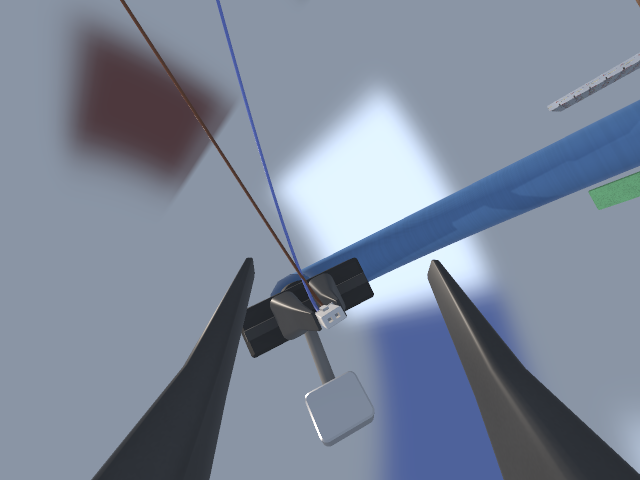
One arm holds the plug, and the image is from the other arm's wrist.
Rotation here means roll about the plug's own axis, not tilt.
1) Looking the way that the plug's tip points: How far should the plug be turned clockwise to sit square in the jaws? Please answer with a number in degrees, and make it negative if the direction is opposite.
-5
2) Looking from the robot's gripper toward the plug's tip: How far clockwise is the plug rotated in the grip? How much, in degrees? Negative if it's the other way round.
5
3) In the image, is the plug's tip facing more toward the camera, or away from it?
toward
